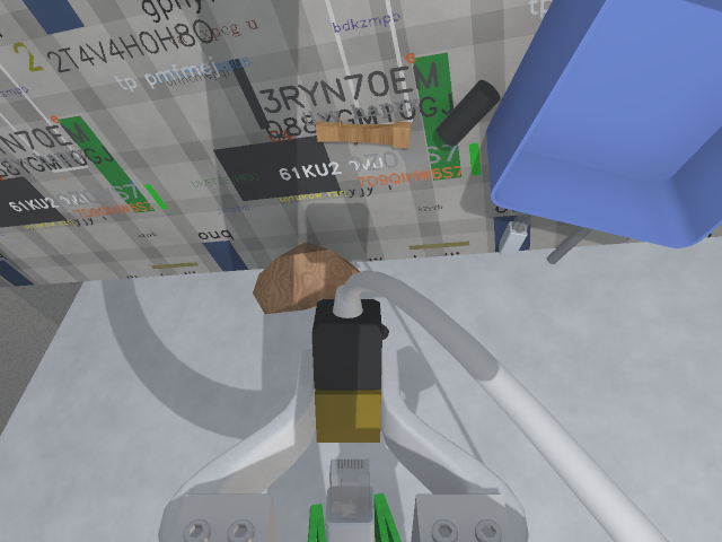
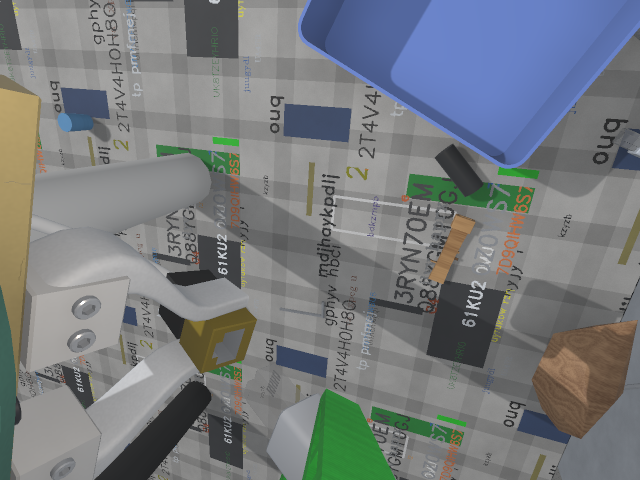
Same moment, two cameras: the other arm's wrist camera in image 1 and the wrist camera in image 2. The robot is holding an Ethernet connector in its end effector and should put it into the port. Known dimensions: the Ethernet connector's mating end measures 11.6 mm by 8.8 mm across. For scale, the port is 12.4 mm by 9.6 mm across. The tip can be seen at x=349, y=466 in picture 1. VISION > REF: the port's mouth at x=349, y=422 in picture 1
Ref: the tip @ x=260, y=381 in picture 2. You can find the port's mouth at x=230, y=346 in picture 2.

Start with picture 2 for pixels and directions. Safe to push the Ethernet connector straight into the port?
Yes. It's lined up and straight, so push it straight in.
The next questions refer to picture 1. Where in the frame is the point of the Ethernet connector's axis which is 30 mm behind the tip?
x=350, y=537
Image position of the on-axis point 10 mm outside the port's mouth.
x=349, y=450
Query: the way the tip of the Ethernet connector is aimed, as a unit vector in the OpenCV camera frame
[0.00, -0.91, -0.41]
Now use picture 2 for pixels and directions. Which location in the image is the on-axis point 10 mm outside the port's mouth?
x=247, y=367
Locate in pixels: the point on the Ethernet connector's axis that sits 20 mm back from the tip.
x=304, y=434
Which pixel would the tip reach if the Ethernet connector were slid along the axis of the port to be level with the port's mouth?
x=231, y=346
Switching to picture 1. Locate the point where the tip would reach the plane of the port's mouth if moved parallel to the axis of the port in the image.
x=349, y=422
